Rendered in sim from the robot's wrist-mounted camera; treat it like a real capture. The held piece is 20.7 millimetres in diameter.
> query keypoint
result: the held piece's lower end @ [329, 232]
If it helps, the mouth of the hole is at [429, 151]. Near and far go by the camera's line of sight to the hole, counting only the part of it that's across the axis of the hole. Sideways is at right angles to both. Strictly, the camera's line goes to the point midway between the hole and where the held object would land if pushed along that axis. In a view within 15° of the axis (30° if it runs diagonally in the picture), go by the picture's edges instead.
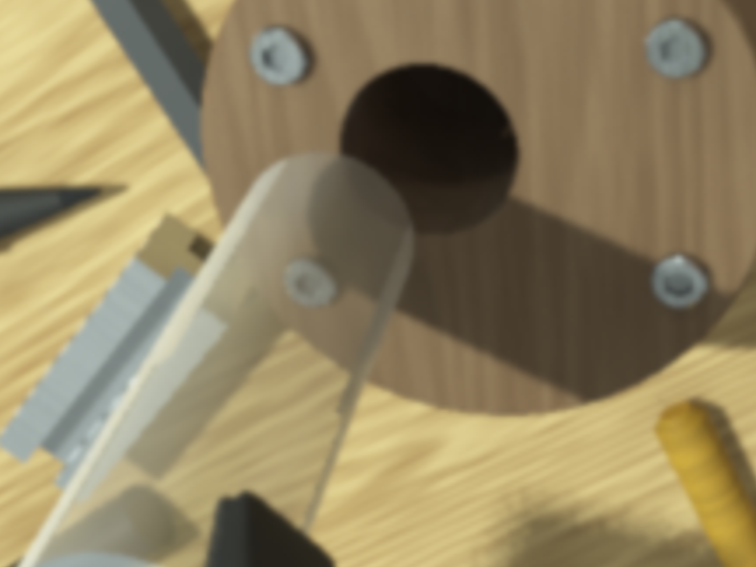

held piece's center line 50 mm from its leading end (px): [231, 433]
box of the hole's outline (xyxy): [339, 63, 519, 234]
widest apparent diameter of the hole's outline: 184 px
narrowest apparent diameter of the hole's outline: 167 px
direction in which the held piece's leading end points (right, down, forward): [0.09, -0.53, 0.84]
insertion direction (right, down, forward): [0.12, -0.56, 0.82]
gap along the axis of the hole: 9 mm
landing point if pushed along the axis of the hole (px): [344, 200]

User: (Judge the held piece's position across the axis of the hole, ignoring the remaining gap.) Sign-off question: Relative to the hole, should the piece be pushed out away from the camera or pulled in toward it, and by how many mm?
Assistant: In toward the camera, 11 mm

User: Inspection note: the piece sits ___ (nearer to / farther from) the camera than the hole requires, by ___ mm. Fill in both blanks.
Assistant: Farther from, 11 mm

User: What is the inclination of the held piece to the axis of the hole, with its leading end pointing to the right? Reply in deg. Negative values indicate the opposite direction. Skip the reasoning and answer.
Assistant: 0

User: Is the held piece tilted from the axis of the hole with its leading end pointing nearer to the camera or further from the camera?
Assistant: further

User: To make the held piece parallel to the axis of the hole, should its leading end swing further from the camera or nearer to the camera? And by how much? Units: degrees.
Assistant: nearer, 3°
